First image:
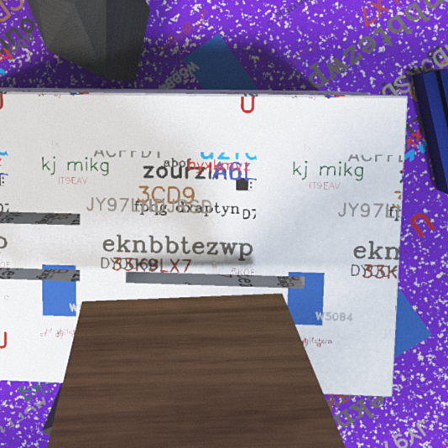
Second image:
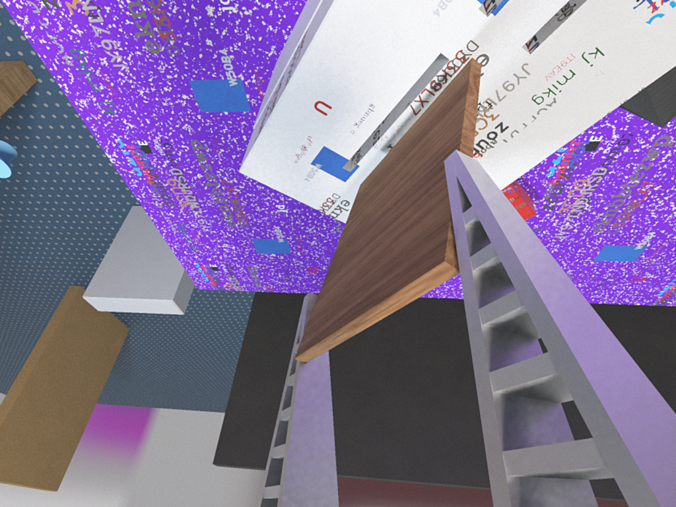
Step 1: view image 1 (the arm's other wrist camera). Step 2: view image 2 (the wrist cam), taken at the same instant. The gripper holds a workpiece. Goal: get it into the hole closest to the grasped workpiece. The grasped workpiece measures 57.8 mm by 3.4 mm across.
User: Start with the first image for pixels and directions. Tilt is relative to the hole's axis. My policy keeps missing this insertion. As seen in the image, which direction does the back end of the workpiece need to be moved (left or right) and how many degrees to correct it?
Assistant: Left, 2 degrees
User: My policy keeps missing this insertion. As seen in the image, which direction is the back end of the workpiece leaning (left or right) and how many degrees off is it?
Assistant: Right, 2 degrees
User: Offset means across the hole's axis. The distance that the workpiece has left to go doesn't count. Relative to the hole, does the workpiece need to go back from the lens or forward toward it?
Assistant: Back from the lens, 2 mm.
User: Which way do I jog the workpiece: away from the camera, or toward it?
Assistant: away
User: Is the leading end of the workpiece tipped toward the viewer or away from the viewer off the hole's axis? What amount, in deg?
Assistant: 11° toward
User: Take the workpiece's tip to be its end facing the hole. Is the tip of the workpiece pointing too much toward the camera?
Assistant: Yes
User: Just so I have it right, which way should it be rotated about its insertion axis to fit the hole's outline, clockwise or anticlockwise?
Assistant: Clockwise
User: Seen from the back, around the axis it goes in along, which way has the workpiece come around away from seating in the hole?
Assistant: Counterclockwise
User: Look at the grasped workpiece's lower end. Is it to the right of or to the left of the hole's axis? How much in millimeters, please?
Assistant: 10 mm left
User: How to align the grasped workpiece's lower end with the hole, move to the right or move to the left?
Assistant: Right
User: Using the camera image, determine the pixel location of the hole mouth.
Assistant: (214, 279)
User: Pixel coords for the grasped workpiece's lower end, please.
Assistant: (181, 301)
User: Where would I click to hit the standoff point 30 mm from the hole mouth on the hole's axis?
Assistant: (221, 324)
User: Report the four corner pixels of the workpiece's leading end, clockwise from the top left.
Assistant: (82, 300), (282, 292), (281, 302), (83, 310)
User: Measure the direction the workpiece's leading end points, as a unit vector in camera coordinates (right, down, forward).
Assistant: [0.00, -0.27, 0.96]
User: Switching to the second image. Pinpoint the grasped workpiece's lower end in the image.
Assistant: (410, 134)
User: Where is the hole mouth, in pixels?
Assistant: (388, 121)
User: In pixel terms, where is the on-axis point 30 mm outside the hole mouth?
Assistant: (388, 175)
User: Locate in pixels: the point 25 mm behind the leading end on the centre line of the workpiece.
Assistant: (397, 182)
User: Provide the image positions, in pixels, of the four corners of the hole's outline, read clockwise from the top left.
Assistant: (440, 52), (450, 59), (350, 172), (342, 167)
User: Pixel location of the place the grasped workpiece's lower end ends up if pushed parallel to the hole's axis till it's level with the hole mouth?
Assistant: (409, 101)
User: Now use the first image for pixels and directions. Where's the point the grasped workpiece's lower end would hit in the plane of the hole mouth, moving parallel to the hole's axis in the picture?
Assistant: (181, 276)
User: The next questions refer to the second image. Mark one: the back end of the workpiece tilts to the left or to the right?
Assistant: left
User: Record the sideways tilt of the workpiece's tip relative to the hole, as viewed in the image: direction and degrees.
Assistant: Right, 10°
